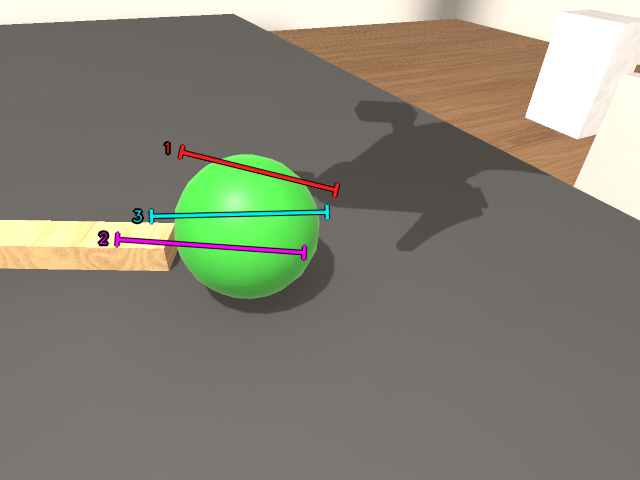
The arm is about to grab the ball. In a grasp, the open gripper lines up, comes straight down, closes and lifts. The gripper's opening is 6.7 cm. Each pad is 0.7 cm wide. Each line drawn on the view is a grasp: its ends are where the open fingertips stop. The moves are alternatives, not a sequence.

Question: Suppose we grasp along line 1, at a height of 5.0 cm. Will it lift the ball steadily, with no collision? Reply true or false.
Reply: false

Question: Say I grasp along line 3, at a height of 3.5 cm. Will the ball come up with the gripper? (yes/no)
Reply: yes

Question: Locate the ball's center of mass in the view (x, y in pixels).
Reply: (248, 226)
